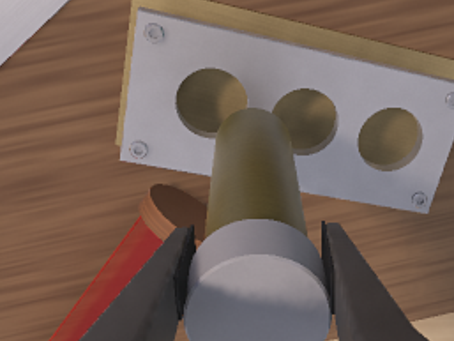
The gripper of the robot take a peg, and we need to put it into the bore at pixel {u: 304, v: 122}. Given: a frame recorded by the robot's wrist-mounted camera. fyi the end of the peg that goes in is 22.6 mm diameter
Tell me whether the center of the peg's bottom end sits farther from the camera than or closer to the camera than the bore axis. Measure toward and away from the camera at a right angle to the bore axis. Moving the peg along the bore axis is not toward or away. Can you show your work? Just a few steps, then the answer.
Leading end at x=253, y=144, bore at x=304, y=122
Gap along the axis ≈ 20.8 mm
Pushed straight in, it lands at x=249, y=122
Its miss has a component of 15.1 px closer to the camera
Scale that way ≈ 2.93 px/mm
Offset = 15.1 / 2.93 = 5.2 mm
Answer: Closer

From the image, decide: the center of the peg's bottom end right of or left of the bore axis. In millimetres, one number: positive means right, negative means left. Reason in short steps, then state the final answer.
Leading end at x=253, y=144, bore at x=304, y=122
Gap along the axis ≈ 20.8 mm
Pushed straight in, it lands at x=249, y=122
Its miss has a component of 52.6 px left
Scale that way ≈ 3.03 px/mm
Offset = 52.6 / 3.03 = 17.4 mm
Answer: -17.4

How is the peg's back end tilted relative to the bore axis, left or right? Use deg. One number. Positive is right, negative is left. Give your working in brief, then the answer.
Leading end at x=253, y=144
50 mm back along its center line: x=255, y=219
If it were straight, that would be at x=266, y=217
The difference has a component of 10.5 px left
At about 4.3 px/mm, that's 10.5 / 4.3 = 2.4 mm
Its back end leans asin(2.4 / 50) = 3° that way, so its leading end points right
Answer: -3
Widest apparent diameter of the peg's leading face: 76 px
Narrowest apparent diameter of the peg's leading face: 71 px
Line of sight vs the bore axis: 19 deg
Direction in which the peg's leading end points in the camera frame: [-0.11, -0.48, 0.87]
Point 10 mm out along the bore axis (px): x=308, y=132
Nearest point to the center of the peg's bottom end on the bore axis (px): x=313, y=144
